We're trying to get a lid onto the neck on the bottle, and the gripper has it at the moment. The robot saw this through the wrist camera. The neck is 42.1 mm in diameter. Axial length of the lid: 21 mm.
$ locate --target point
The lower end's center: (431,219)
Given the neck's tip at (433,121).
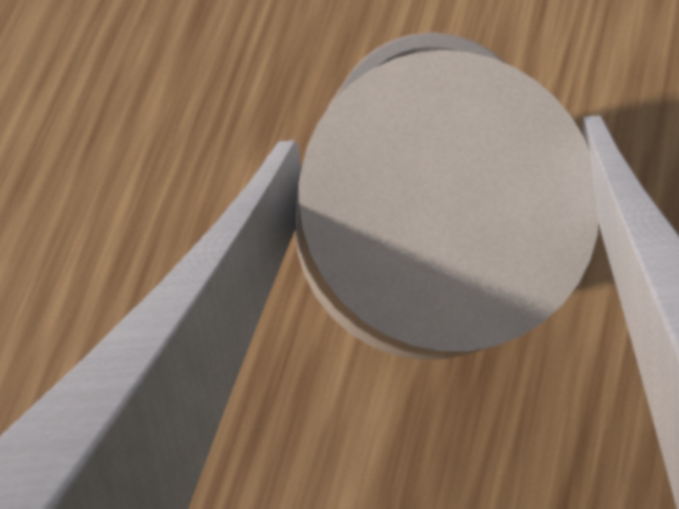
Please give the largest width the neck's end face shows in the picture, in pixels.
194 px
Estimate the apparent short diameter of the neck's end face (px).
181 px
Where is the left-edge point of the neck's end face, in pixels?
(335,120)
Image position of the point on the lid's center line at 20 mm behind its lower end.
(453,194)
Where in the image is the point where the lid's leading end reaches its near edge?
(428,359)
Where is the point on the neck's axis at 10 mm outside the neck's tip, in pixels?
(433,104)
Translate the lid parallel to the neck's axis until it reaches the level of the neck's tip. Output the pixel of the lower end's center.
(431,246)
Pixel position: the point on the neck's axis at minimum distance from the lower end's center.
(433,81)
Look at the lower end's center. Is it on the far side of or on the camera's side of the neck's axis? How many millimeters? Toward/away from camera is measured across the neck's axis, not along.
Camera's side, 26 mm
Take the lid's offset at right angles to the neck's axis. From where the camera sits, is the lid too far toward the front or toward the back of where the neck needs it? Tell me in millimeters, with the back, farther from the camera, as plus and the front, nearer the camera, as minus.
-26 mm
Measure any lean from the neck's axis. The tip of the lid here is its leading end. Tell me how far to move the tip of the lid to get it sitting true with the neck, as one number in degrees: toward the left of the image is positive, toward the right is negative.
-9.6°
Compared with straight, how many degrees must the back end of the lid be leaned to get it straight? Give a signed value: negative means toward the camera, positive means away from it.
+2.4°
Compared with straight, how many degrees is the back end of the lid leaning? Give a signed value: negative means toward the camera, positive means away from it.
-2.4°
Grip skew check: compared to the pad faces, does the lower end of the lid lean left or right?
Left
